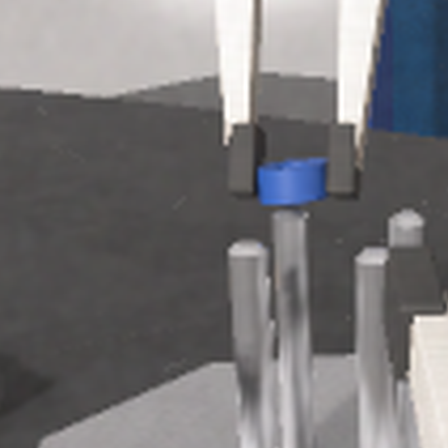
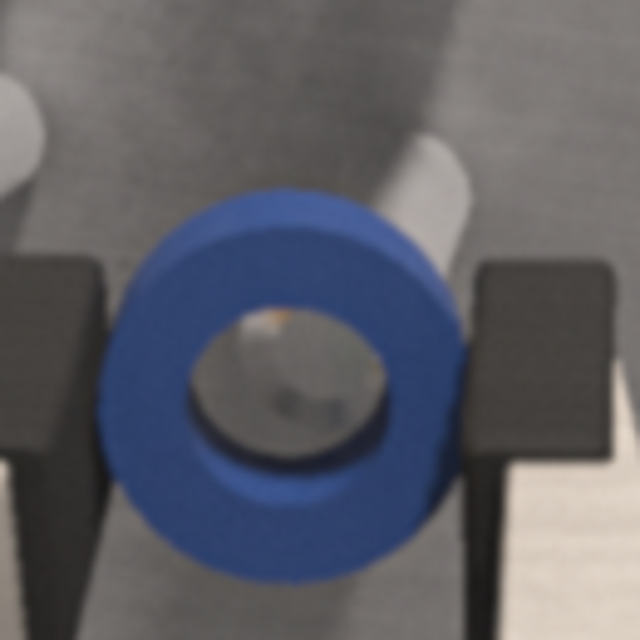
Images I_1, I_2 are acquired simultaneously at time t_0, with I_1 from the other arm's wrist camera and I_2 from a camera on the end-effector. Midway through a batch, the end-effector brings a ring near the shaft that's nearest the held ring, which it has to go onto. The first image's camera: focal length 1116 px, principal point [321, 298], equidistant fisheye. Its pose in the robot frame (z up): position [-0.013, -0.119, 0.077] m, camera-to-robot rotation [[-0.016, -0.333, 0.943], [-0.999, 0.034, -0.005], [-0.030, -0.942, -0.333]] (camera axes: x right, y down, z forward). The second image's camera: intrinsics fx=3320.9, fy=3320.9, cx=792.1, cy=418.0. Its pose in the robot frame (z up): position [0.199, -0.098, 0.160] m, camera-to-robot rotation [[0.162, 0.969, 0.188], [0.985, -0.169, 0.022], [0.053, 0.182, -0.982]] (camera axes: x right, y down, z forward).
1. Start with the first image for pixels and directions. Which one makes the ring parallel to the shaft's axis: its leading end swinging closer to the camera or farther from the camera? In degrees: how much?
6° farther

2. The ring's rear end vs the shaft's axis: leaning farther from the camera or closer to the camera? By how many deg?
6° farther

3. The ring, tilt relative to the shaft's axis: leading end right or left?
right
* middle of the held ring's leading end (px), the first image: [296, 199]
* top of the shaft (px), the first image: [290, 208]
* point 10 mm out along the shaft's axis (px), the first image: [288, 162]
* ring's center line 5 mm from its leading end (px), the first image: [293, 176]
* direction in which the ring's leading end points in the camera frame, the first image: [0.11, 0.97, 0.24]
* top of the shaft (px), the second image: [324, 350]
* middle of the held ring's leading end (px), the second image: [289, 362]
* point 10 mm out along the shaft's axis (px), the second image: [303, 390]
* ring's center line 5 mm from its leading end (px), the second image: [288, 392]
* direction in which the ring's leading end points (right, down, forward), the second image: [-0.14, -0.27, 0.95]
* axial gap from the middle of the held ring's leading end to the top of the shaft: 2.0 mm
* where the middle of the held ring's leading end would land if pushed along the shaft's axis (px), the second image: [293, 354]
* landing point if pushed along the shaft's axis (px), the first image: [296, 208]

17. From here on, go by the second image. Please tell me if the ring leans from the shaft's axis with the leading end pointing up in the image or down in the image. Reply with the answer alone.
up

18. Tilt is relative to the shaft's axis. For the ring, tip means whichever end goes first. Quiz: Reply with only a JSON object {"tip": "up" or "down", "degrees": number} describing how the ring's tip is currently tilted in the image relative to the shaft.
{"tip": "up", "degrees": 5}
